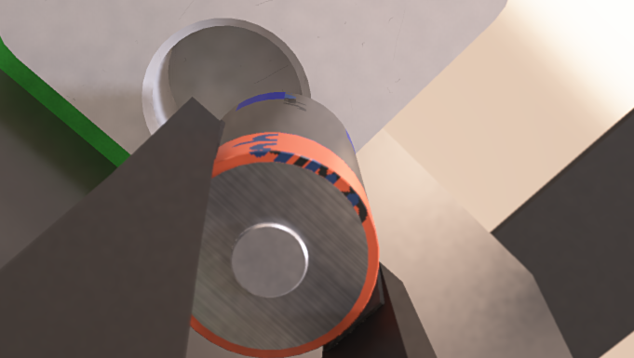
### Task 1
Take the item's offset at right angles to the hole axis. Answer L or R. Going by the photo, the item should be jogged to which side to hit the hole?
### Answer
L
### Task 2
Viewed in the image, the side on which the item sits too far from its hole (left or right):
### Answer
Right
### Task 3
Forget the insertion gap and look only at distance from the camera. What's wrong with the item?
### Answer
Too far from the camera.
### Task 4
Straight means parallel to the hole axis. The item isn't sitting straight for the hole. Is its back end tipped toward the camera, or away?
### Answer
Toward
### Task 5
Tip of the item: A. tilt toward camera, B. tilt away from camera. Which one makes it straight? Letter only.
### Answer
A
